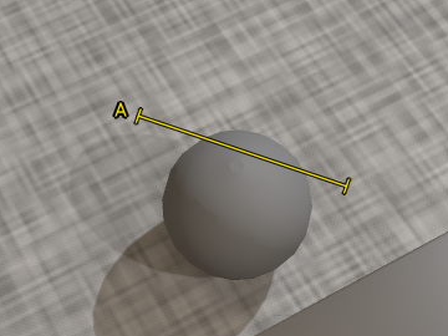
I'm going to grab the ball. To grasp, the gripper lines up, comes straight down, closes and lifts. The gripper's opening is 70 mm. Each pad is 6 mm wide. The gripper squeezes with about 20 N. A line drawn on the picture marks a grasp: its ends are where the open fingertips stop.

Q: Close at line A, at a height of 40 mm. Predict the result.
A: It slips out of the fingers as they lift.
